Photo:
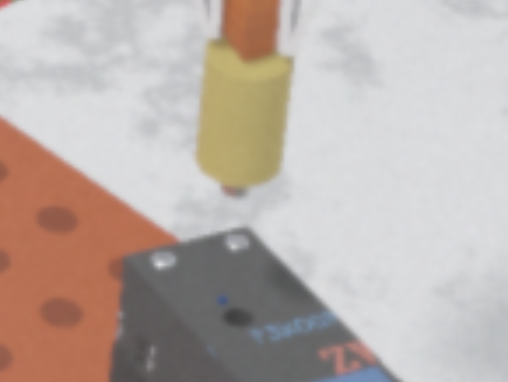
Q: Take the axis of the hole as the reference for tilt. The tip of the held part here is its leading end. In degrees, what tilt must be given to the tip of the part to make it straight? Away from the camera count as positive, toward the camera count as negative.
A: -7.8°
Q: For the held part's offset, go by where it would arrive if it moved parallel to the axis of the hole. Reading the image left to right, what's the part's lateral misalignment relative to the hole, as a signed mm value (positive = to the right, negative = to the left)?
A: -3.1 mm
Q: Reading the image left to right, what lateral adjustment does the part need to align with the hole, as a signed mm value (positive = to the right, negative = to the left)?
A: +3.1 mm
